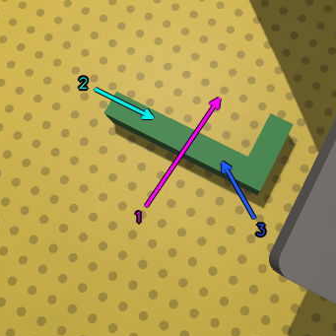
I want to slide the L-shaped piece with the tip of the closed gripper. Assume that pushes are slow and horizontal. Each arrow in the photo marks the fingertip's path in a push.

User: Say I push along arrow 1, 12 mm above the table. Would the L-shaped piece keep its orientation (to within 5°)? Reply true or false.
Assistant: false

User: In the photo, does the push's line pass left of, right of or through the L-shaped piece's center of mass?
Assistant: Left of it

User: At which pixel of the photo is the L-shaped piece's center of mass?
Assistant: (206, 144)

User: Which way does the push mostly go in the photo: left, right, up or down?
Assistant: up

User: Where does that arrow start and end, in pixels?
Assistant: From (146, 205) to (218, 99)
